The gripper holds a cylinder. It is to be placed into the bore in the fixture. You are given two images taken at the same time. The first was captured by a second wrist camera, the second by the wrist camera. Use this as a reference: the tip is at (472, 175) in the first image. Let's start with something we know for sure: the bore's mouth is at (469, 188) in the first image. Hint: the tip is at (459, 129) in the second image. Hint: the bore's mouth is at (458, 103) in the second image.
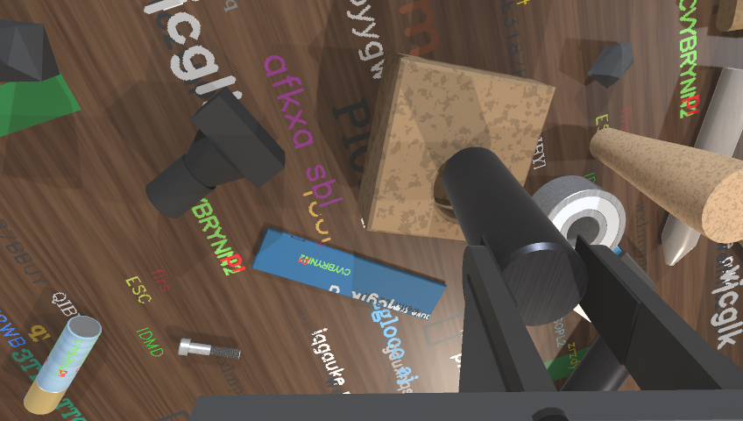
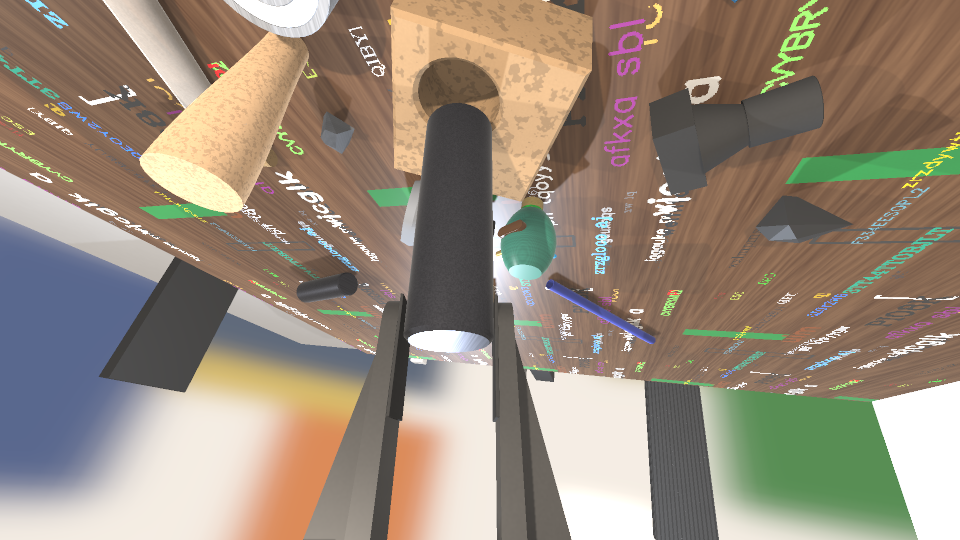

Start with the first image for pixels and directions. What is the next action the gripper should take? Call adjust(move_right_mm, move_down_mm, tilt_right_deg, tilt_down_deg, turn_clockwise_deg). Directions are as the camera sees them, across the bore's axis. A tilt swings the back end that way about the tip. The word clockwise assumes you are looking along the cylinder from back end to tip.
adjust(1.1, 7.2, 8, 0, 0)

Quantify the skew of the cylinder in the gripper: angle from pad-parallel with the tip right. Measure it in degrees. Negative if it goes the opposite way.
0
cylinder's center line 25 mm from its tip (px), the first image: (487, 200)
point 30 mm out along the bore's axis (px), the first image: (499, 220)
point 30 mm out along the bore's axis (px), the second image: (440, 167)
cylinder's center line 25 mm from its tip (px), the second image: (456, 182)
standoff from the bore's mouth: 4.2 mm
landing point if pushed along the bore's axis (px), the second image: (461, 121)
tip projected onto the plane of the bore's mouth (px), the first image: (468, 171)
